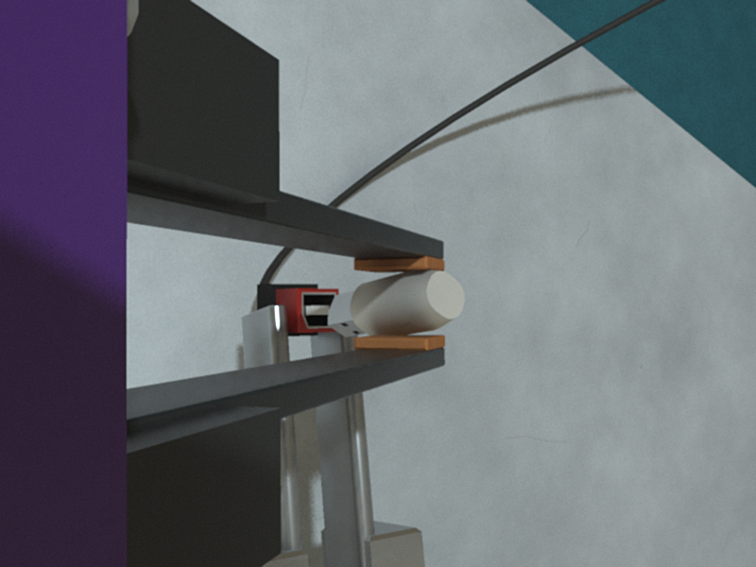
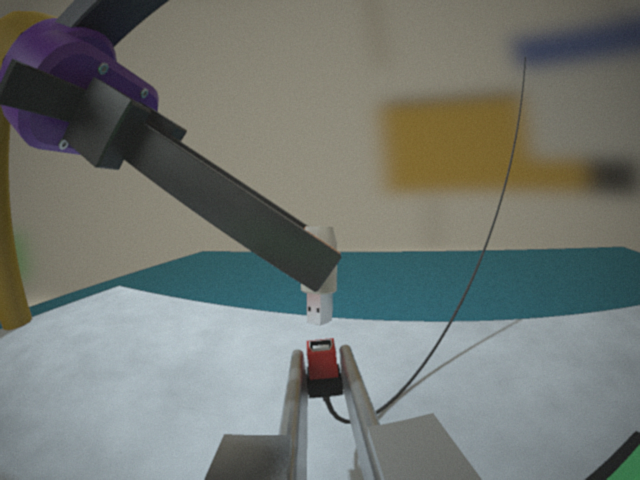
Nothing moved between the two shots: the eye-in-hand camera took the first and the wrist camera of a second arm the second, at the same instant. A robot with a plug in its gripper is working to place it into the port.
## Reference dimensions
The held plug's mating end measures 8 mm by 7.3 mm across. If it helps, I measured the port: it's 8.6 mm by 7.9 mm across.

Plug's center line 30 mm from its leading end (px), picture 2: (319, 242)
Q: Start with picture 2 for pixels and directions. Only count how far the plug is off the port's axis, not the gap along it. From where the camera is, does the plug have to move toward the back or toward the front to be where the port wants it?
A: back
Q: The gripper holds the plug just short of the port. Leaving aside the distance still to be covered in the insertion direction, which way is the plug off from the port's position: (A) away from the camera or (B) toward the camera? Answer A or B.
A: B
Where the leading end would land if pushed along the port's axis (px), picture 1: (319, 317)
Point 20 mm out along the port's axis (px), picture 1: (360, 310)
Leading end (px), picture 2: (318, 321)
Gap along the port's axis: 11 mm
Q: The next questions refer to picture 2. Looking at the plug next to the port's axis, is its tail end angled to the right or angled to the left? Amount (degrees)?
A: Right, 6 deg
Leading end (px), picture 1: (341, 317)
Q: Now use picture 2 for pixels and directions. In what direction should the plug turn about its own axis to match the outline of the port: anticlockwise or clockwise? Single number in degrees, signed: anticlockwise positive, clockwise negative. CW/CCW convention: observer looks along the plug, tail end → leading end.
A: 31
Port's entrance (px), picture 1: (319, 310)
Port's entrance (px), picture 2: (320, 345)
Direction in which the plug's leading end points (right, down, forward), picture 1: [-0.60, 0.16, 0.79]
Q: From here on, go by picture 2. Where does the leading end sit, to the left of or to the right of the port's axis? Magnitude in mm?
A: 0 mm
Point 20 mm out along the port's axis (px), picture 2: (316, 299)
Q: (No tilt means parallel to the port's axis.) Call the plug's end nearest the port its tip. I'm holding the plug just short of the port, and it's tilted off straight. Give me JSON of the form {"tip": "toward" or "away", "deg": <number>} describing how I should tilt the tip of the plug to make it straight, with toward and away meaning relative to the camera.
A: {"tip": "away", "deg": 8}
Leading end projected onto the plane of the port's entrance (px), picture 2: (320, 347)
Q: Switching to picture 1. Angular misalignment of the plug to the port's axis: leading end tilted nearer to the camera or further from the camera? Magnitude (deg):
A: Nearer, 6 deg
